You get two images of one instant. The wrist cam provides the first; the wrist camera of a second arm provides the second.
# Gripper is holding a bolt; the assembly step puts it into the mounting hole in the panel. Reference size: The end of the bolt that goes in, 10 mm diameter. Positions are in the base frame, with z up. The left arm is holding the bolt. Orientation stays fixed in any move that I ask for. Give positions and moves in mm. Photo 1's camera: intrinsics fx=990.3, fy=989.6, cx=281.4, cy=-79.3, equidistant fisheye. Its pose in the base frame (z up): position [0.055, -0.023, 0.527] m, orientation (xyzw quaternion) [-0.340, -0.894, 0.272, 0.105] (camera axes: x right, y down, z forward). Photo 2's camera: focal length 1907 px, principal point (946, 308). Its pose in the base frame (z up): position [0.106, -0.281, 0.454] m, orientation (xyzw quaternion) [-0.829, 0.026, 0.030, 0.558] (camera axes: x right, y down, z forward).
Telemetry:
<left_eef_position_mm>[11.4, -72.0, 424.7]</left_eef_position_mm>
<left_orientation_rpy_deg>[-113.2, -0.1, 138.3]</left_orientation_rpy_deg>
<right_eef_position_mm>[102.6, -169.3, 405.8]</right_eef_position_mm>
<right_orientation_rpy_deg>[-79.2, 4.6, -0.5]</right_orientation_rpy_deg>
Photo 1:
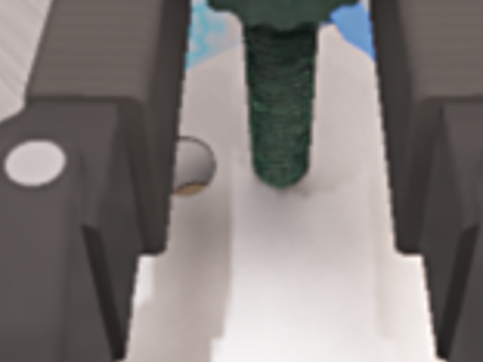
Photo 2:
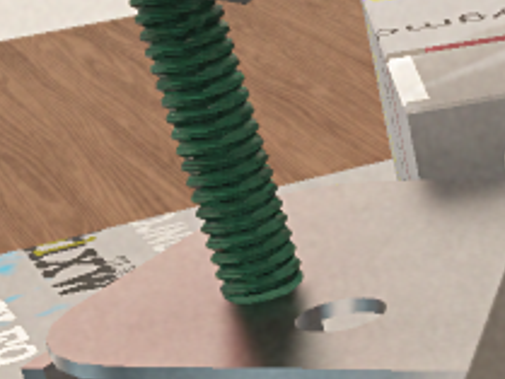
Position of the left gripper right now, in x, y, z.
[11.4, -72.0, 424.7]

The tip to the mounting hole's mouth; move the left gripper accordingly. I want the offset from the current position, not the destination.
[12.1, -9.8, -0.5]

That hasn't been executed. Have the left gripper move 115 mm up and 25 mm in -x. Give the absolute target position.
[-13.6, -72.0, 539.7]
